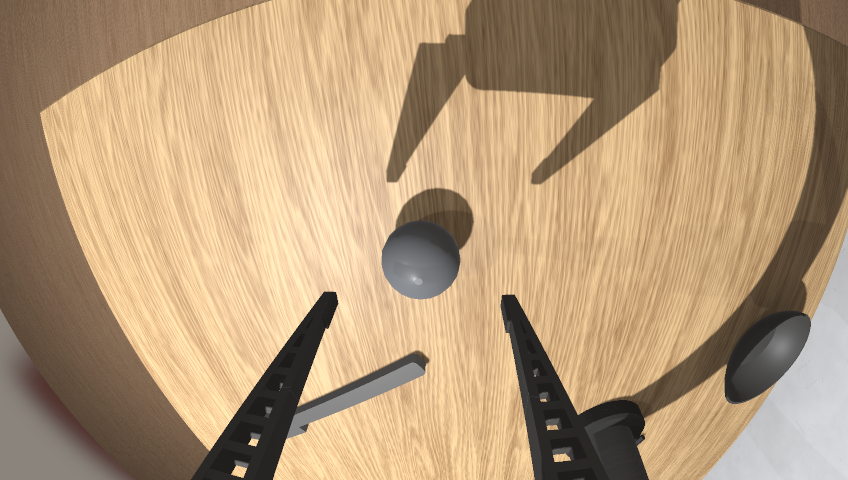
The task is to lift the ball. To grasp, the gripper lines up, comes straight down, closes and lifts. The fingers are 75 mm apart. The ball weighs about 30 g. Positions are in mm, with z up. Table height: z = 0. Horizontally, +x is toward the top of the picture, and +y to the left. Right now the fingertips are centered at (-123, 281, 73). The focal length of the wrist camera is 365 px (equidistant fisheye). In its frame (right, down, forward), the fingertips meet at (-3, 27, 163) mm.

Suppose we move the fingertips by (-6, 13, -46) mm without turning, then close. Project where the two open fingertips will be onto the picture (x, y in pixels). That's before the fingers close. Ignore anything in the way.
(336, 258) and (466, 260)

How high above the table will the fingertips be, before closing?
27 mm

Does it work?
Yes.

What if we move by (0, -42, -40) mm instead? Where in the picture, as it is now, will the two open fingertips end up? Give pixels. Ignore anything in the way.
(430, 256) and (562, 257)

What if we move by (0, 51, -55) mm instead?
(281, 241) and (400, 242)
